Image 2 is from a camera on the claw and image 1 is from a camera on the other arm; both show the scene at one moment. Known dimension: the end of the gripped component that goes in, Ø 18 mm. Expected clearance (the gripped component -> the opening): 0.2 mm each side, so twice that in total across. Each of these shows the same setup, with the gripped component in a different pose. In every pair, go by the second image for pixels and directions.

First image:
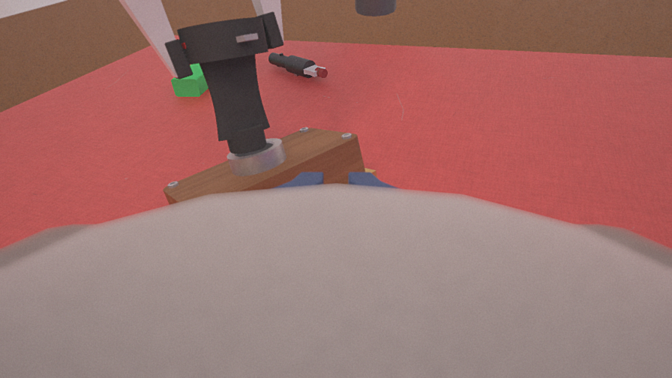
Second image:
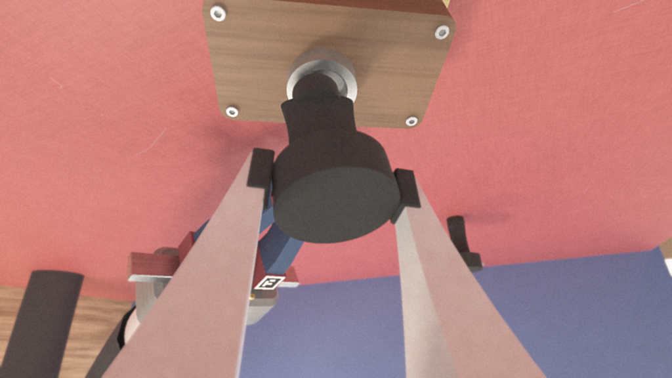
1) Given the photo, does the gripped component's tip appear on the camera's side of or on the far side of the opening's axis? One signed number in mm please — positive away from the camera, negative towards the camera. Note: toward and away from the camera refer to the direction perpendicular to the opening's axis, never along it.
-0.5
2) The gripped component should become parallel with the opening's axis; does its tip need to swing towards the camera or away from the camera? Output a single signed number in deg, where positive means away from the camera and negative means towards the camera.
1
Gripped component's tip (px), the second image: (315, 92)
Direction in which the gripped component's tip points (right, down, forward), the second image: [-0.15, -0.77, 0.62]
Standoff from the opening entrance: 1.0 mm

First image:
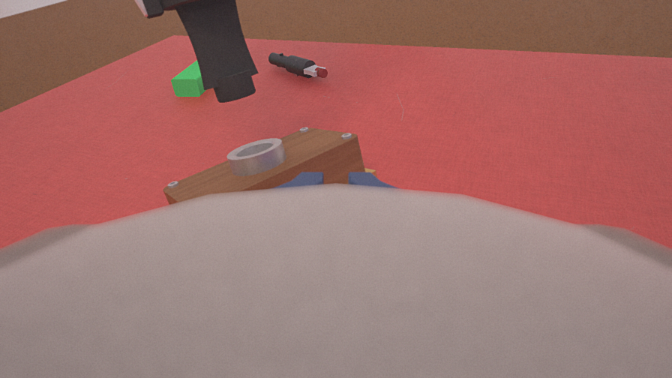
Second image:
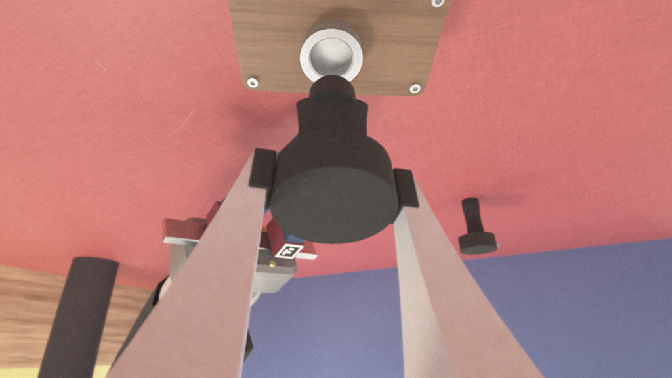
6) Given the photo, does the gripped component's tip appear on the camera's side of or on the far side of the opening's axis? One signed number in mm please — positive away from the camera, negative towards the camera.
0.0
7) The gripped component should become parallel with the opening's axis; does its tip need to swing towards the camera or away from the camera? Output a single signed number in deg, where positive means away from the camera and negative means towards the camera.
0
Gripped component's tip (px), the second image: (332, 94)
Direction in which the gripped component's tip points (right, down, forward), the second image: [-0.02, -0.76, 0.65]
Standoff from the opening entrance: 25.5 mm

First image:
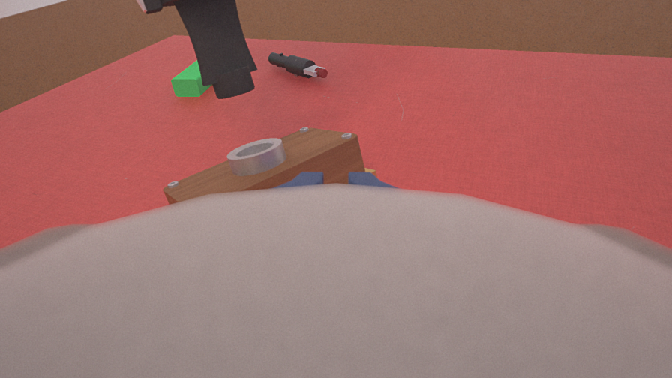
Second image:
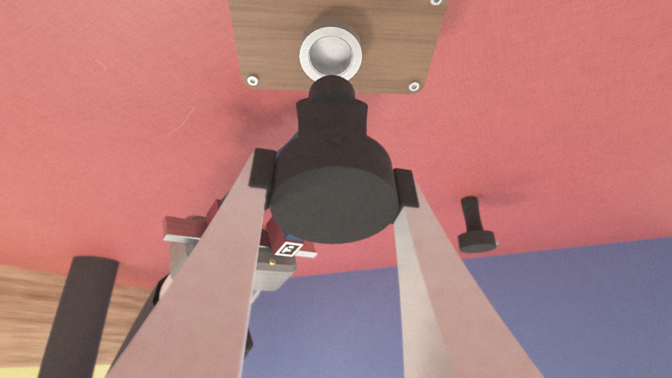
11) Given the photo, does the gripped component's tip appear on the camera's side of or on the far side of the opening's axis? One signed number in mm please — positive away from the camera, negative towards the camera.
0.0
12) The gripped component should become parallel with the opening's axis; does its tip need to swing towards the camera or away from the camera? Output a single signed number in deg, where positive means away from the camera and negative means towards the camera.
0
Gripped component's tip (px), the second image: (331, 94)
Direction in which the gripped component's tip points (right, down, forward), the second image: [-0.02, -0.76, 0.64]
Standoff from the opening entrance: 27.2 mm

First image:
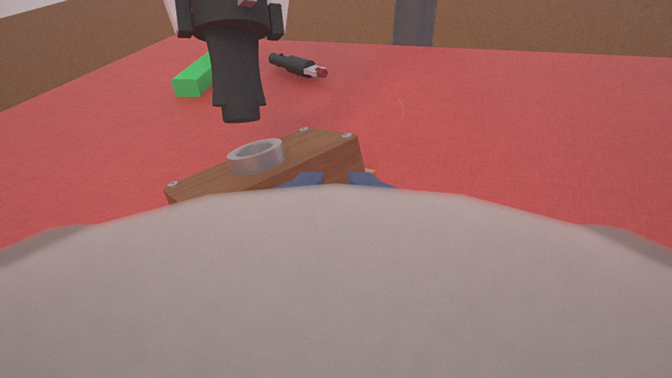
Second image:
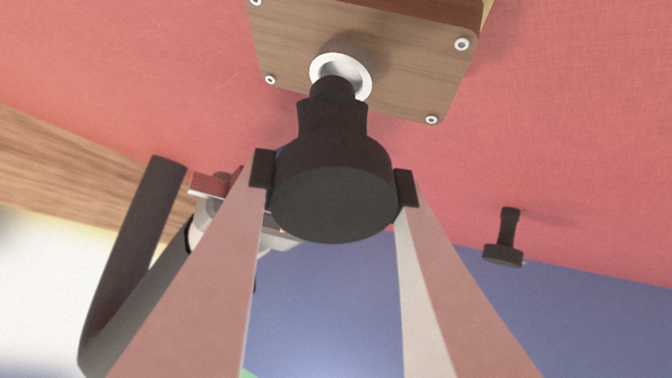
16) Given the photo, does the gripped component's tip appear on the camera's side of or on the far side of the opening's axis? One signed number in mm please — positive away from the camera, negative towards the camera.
-5.3
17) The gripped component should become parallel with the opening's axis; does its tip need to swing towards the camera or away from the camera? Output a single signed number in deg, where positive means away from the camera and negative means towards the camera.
-16
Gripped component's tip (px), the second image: (332, 94)
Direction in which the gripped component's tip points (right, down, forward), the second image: [-0.02, -0.76, 0.65]
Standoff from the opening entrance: 13.5 mm

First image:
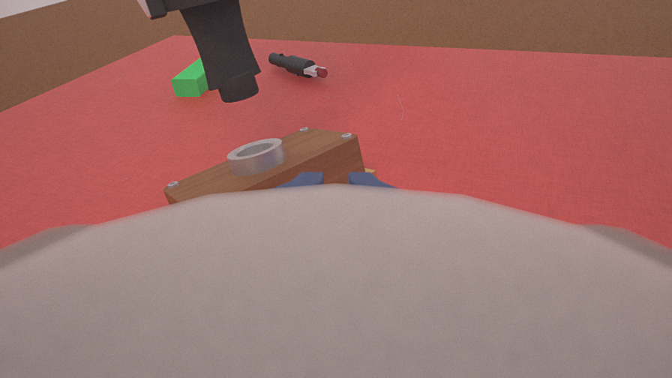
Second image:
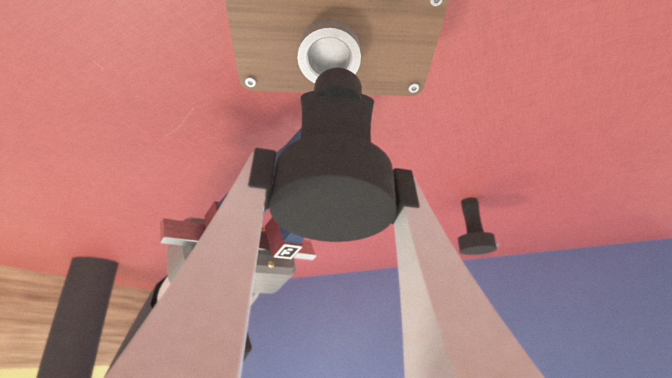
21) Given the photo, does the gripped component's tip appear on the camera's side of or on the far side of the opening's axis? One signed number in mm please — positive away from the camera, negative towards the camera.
-2.8
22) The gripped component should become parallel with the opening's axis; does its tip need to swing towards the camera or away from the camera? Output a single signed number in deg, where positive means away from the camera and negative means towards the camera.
5
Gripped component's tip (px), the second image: (338, 86)
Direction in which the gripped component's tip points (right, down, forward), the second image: [0.03, -0.82, 0.57]
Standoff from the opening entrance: 25.0 mm

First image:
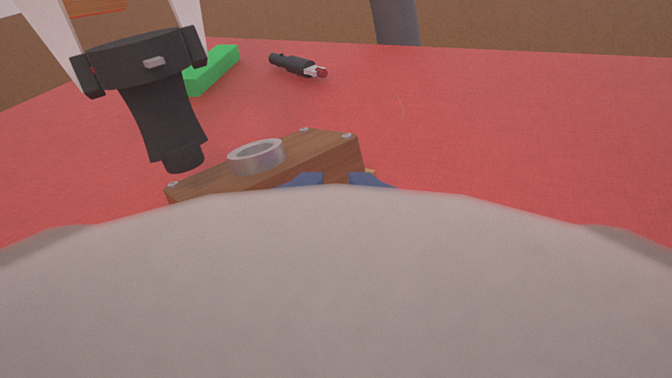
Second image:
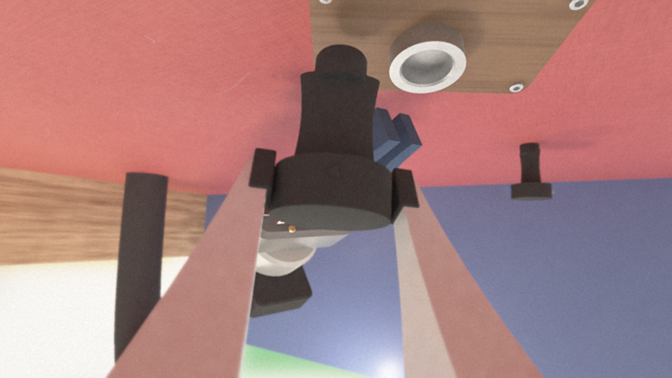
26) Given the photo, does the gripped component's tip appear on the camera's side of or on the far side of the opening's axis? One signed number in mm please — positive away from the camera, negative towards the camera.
-11.4
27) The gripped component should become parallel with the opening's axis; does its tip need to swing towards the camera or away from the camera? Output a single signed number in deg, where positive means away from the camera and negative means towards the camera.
6
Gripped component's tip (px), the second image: (341, 60)
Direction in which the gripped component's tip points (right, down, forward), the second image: [0.07, -0.96, 0.28]
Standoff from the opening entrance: 3.3 mm
